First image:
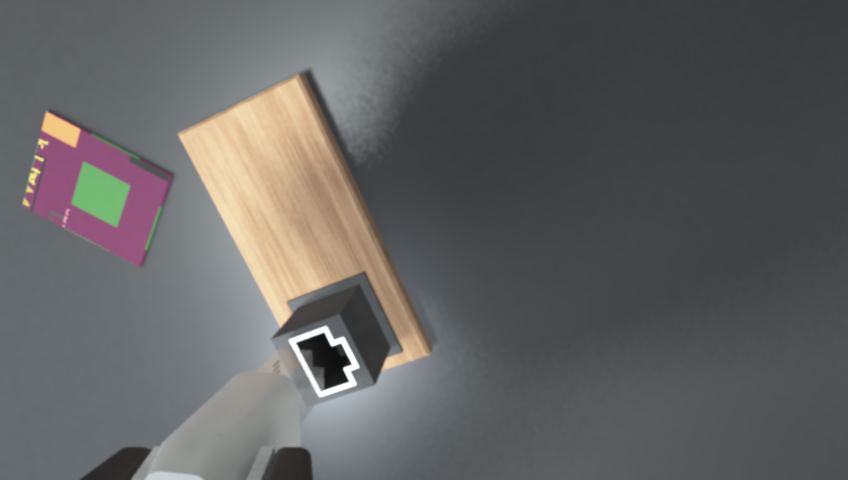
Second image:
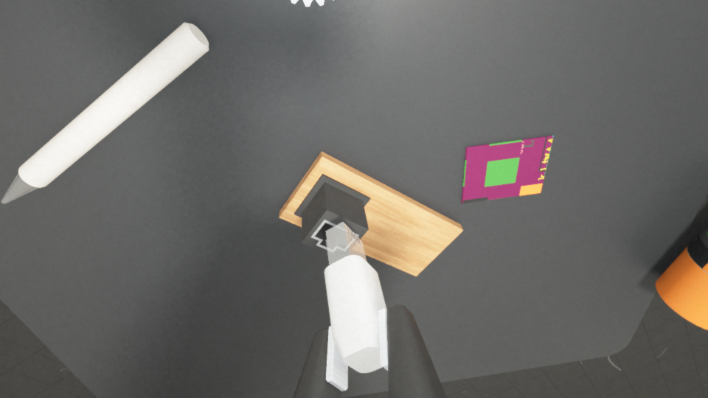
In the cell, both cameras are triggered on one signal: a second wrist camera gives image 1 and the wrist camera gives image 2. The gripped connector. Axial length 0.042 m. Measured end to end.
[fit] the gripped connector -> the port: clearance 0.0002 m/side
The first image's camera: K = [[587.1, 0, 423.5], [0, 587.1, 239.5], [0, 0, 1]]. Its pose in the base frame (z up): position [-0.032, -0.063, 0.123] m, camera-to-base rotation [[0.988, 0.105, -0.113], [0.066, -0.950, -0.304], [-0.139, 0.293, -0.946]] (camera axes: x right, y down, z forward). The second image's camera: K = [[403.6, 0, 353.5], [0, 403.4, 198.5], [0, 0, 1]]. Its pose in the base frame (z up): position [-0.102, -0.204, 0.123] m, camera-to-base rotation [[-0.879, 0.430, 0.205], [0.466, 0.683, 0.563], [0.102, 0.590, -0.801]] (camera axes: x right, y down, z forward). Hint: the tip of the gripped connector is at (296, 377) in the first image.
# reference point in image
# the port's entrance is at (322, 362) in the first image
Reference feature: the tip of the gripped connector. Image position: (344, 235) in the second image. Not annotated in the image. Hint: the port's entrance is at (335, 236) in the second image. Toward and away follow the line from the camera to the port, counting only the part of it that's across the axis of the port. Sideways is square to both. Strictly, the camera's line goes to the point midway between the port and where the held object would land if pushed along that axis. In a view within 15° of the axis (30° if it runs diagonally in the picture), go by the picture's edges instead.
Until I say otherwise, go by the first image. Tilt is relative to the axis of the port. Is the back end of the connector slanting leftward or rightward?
It slants leftward.
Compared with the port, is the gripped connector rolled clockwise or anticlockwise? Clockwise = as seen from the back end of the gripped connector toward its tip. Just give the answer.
Clockwise
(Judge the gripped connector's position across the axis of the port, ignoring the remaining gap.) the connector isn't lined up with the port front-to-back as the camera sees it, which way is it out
back, away from the camera
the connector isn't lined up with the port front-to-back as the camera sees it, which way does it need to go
forward, toward the camera
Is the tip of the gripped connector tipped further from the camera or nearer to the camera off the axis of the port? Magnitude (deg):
5° further
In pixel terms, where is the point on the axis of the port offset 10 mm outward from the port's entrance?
(306, 388)
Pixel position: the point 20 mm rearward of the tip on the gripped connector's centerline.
(253, 428)
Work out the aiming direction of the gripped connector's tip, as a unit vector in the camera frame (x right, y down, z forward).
[0.14, -0.19, 0.97]
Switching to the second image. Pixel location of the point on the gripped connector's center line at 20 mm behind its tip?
(353, 286)
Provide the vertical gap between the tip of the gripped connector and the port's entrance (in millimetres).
3.9
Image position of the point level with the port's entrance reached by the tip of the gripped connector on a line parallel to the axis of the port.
(343, 227)
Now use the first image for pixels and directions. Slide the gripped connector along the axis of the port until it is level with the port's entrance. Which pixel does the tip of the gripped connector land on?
(303, 367)
